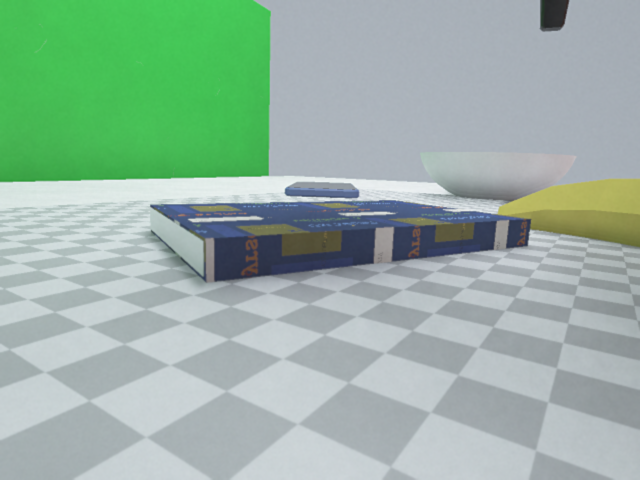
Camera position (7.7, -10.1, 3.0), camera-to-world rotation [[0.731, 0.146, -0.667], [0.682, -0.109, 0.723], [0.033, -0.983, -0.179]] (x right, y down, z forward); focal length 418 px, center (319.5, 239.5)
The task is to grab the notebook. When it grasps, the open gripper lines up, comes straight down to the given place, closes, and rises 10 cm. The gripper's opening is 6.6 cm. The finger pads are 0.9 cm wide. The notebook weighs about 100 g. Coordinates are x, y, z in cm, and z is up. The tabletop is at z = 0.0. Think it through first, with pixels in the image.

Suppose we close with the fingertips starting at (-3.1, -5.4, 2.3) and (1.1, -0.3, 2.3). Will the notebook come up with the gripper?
Open fingertips: (139, 188) and (387, 194)
Their height above the table: 2.3 cm
Way in: clear.
Between the pads: nothing. They close 1.1 cm short of it.
Answer: No.
